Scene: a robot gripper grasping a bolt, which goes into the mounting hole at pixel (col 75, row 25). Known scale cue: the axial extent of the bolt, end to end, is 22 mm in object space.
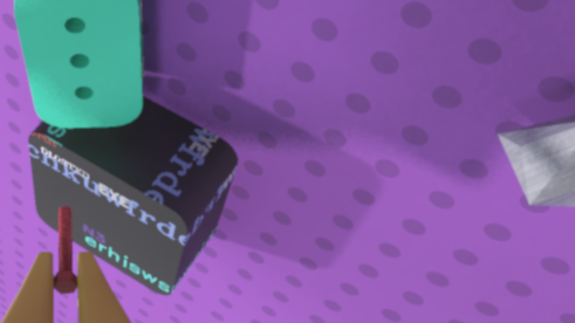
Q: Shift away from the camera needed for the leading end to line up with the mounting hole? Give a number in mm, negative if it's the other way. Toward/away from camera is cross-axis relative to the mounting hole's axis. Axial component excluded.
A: -21

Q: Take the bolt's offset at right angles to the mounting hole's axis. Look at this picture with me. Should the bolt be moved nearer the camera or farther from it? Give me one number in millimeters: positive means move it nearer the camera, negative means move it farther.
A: +21 mm

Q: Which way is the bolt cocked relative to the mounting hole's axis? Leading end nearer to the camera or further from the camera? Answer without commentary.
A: Further

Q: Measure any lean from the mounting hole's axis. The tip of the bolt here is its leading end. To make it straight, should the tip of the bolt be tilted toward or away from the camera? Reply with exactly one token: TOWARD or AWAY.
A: TOWARD

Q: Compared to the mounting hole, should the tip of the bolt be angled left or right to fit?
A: Right.

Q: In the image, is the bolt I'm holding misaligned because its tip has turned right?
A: No
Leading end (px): (65, 210)
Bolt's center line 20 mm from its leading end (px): (65, 279)
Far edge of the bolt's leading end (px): (64, 215)
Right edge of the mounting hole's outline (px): (85, 26)
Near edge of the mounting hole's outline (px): (75, 17)
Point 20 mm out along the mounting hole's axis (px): (70, 96)
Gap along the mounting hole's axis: 34 mm
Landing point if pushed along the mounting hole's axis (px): (72, 92)
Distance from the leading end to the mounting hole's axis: 21 mm
